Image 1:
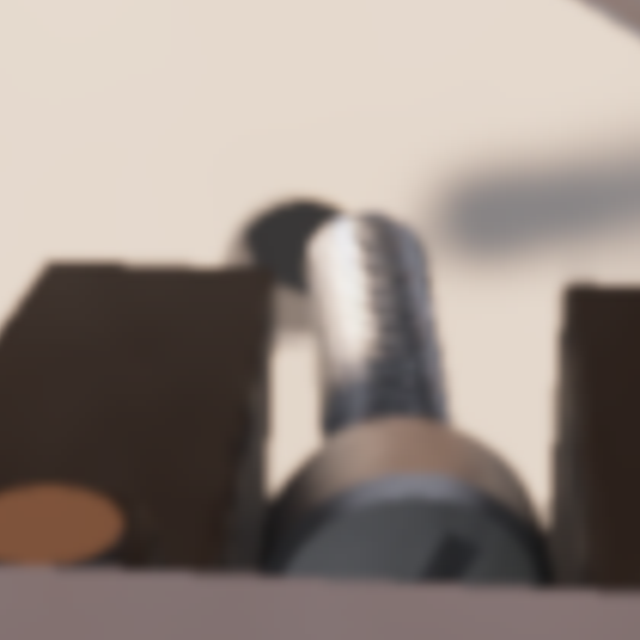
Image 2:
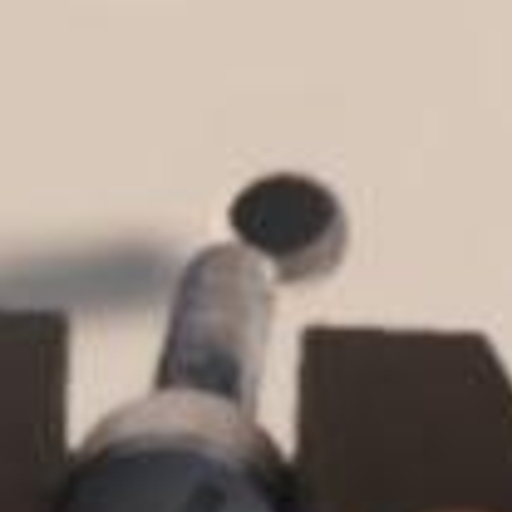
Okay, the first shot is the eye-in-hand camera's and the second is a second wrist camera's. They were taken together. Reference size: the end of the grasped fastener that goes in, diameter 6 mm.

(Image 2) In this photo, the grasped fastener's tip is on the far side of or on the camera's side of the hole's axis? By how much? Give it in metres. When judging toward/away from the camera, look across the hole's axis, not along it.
Far side, 0.002 m
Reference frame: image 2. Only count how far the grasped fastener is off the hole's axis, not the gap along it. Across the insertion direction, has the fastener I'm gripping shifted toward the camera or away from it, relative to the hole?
It has shifted away from the camera.
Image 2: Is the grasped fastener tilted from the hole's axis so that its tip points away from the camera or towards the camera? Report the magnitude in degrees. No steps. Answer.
Away, 1°
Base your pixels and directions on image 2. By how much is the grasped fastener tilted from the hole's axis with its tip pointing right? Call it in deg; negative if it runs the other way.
5
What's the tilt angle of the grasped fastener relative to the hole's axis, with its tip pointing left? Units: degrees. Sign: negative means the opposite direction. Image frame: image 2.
-5
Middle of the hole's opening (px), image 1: (305, 271)
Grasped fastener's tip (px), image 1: (368, 263)
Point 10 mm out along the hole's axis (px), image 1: (292, 357)
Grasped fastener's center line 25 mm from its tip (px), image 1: (397, 521)
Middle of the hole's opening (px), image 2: (281, 232)
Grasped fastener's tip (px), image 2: (228, 285)
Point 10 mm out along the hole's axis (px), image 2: (286, 295)
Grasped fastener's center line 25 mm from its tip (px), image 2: (186, 476)
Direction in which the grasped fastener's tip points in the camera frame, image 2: [0.09, -0.14, 0.99]
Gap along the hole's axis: 0.004 m
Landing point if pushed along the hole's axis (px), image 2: (228, 262)
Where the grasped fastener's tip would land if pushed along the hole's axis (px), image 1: (370, 234)
